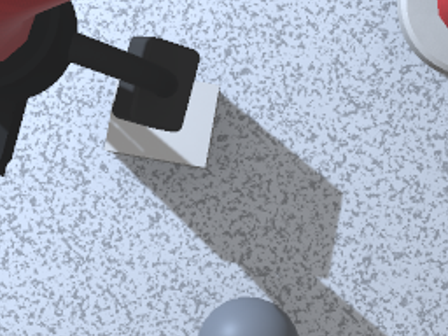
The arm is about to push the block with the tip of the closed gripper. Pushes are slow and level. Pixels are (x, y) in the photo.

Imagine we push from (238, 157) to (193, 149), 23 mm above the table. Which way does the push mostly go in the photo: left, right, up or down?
left

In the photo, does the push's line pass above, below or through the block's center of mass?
Below it

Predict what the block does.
It slides, and turns clockwise by about 10° (seen from above).
